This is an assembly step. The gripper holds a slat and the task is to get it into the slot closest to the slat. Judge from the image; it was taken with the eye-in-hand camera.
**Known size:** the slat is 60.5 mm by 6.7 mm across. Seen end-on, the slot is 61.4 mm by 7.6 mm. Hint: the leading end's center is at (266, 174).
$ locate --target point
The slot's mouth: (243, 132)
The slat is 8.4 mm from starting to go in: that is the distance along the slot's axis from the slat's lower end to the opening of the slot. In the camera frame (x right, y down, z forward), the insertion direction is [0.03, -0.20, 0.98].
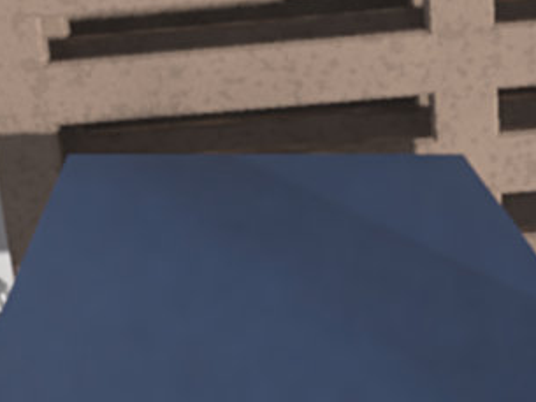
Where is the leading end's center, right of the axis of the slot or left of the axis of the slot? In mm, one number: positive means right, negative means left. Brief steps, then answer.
Leading end at (266, 174), slot at (243, 132)
Gap along the axis ≈ 8.4 mm
Pushed straight in, it lands at (266, 153)
Its miss has a component of 23.5 px right
Scale that way ≈ 6.12 px/mm
Offset = 23.5 / 6.12 = 3.8 mm
So: +3.8
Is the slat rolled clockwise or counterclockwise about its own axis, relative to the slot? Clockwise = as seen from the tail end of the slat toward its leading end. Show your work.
Across its leading end, its midline runs from (69, 174) to (461, 173)
Matched to the slot, that would run from (70, 194) to (461, 154)
So it's rolled about 6° clockwise
So: clockwise
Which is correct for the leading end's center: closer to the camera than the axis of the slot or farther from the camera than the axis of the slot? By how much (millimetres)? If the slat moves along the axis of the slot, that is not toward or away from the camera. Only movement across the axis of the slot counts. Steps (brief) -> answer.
Leading end at (266, 174), slot at (243, 132)
Gap along the axis ≈ 8.4 mm
Pushed straight in, it lands at (266, 153)
Its miss has a component of 20.1 px farther from the camera
Scale that way ≈ 5.78 px/mm
Offset = 20.1 / 5.78 = 3.5 mm
So: farther, 3.5 mm
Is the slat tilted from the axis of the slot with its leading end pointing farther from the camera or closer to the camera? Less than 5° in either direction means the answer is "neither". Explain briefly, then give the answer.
If it were straight, the slat would be seen about 23° from end-on
It's seen about 24° from end-on
Its tail end leans 24 - 23 = 1° farther from the camera, so its leading end points closer to the camera
So: neither
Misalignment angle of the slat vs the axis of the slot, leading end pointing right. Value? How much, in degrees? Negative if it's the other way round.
-3
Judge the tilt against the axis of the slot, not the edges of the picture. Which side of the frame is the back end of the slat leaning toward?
Right
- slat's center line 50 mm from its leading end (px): (297, 385)
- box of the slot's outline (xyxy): [54, 95, 433, 169]
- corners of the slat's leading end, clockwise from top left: (68, 154), (462, 153), (460, 193), (69, 195)
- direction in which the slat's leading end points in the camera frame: [-0.03, -0.20, 0.98]
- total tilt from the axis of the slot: 3°
